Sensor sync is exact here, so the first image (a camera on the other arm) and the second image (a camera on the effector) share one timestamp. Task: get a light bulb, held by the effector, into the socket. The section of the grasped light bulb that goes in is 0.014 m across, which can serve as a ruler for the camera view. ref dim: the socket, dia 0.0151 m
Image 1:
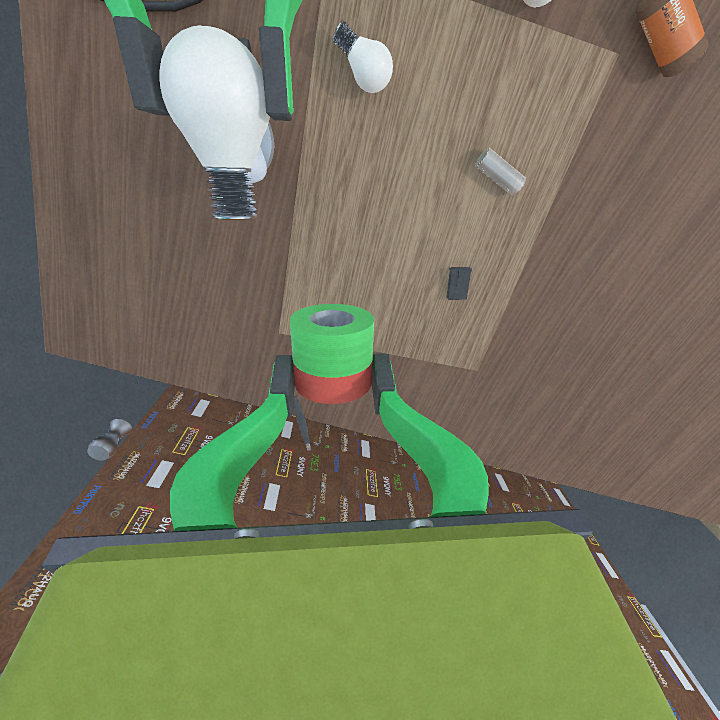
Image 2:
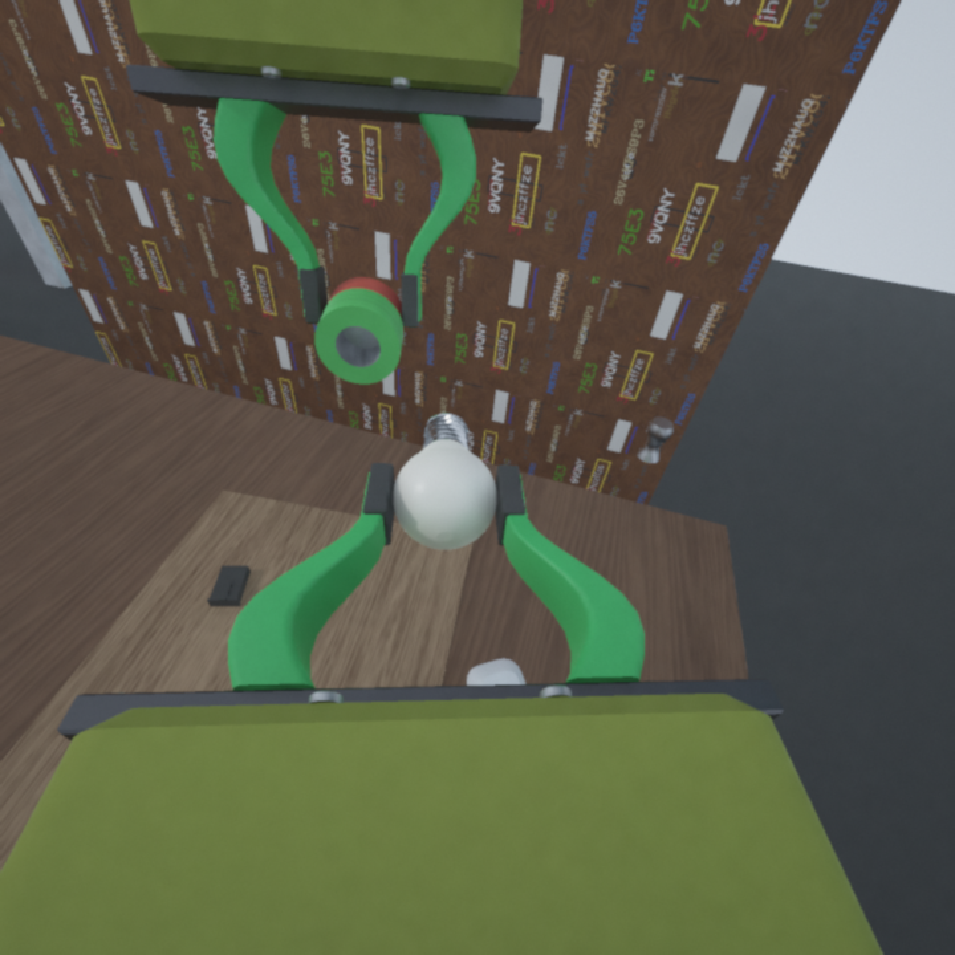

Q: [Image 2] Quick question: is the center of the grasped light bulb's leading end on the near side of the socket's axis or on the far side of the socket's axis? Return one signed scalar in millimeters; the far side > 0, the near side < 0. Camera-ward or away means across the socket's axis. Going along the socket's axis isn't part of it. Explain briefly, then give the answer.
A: Image 2: leading end at (446, 430), socket at (358, 347)
Image 1: leading end at (235, 217), socket at (332, 318)
Let g be the gap along the axis, d the offset away from image 2's camera, and s the offset to the right in image 2
s ≈ 32.1 mm
In image 2 it looks 14.4 mm out along the axis: 0.48 g + 0.86 d - 0.17 s = 14.4
In image 1 it looks 32.0 mm out along the axis: 0.93 g + 0.36 d + 0.07 s = 32.0
Solving: g = 29.4 mm, d = 6.7 mm
Answer: 6.7
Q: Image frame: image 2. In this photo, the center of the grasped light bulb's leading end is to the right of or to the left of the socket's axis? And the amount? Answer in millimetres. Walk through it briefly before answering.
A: Leading end at (446, 430), socket at (358, 347)
Gap along the axis ≈ 29.5 mm
Pushed straight in, it lands at (446, 381)
Its miss has a component of 92.7 px right
Scale that way ≈ 2.89 px/mm
Offset = 92.7 / 2.89 = 32.1 mm
Answer: Right, 32.1 mm
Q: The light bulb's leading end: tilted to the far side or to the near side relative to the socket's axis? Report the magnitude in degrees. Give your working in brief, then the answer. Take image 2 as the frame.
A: If it were straight, the light bulb would be seen about 36° from end-on
It's seen about 36° from end-on
Its back end leans 36 - 36 = 0°
Answer: 0°
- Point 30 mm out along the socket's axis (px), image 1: (330, 223)
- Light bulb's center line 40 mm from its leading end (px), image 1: (211, 52)
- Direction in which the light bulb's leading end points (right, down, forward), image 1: [-0.03, 0.87, 0.50]
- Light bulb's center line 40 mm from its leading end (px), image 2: (445, 522)
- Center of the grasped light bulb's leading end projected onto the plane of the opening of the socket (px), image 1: (248, 305)
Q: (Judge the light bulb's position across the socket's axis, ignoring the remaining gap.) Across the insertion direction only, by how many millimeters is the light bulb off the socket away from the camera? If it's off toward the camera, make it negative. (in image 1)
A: +16.1 mm
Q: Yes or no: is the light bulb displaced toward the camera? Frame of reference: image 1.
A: No
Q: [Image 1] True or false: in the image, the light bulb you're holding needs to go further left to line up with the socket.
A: False
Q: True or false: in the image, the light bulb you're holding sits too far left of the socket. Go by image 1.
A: True
